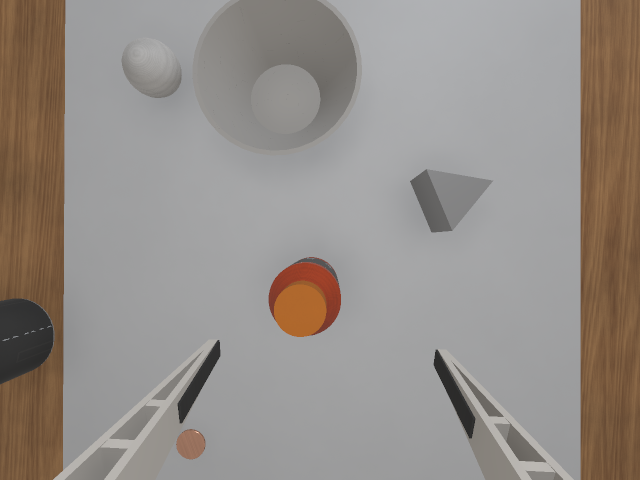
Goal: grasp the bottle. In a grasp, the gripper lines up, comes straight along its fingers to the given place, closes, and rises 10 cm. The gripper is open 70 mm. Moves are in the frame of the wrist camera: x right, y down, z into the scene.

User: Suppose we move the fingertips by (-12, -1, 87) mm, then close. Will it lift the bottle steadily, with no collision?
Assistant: Yes.
